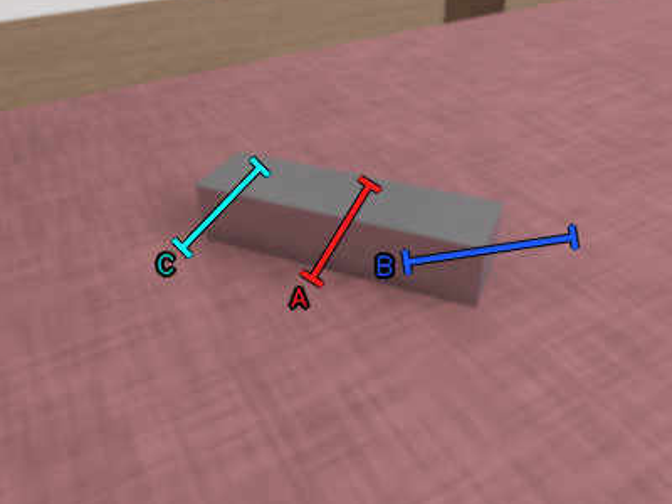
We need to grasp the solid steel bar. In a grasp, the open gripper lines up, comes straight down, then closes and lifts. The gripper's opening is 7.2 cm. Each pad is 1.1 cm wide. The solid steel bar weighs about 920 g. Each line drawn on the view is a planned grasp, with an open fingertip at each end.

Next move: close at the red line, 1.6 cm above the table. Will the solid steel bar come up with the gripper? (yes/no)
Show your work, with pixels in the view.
Open fingertips: (312, 278) and (369, 184)
Way in: clear.
The fingers overlap it by 1.3 cm from their tips.
Width at the pads: 3.3 cm
Once gripped, the pads press on it head-on.
Weight: about 920 g
Center of mass: (345, 221), 0.2 cm horizontally from the middle of where it's gripped
The pads can hold that.
Answer: yes
